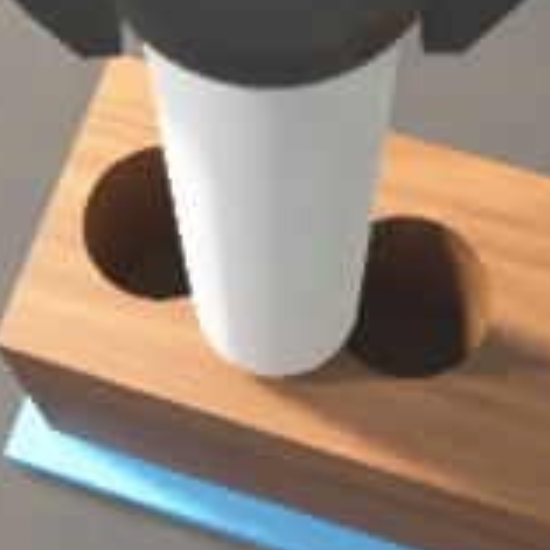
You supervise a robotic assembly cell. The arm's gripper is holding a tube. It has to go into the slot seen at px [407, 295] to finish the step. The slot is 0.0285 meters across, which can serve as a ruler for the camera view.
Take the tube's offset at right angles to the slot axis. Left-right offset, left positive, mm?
21.5 mm

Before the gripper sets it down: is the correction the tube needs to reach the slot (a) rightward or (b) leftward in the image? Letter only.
a

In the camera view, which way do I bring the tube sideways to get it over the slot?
To the right

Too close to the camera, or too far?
Too close.

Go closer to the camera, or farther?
Farther.
